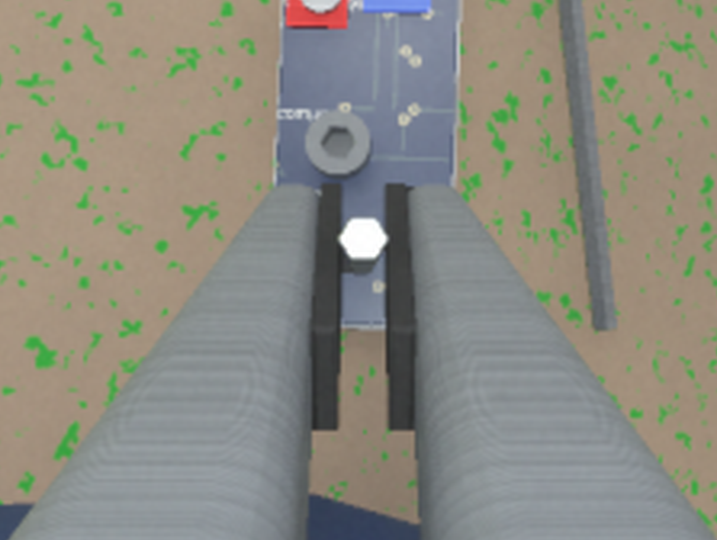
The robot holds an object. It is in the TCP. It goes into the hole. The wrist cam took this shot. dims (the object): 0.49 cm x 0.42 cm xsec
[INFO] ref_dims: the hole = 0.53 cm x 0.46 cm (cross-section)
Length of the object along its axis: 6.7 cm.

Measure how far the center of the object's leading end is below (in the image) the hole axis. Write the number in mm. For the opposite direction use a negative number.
18.6
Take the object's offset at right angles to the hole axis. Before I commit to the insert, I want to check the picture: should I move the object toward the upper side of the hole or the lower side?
Move it toward the upper side in the picture.
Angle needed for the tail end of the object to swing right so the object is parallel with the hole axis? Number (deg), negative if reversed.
-3
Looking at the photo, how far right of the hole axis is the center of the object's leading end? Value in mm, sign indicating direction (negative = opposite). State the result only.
4.2
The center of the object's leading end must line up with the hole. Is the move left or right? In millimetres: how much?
left, 4.2 mm
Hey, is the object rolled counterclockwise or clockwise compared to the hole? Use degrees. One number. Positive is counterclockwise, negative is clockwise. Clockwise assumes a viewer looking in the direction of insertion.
2
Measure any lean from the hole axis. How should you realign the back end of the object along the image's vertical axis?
Tilt it up
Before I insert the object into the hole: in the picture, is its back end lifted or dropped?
Dropped
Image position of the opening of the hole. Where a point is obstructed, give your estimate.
(337,141)
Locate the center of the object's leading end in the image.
(363,258)
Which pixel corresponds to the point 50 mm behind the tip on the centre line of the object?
(363,245)
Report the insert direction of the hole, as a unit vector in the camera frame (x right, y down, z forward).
[0.05, 0.07, 1.00]
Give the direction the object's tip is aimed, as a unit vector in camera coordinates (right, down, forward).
[0.00, 0.03, 1.00]
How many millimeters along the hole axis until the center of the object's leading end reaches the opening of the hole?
Can't tell exactly from nearly end-on: probably 0 to 10 mm. A look from the side would settle it.
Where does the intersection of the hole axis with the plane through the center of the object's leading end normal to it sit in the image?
(335,136)
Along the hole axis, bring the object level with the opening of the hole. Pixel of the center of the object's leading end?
(364,261)
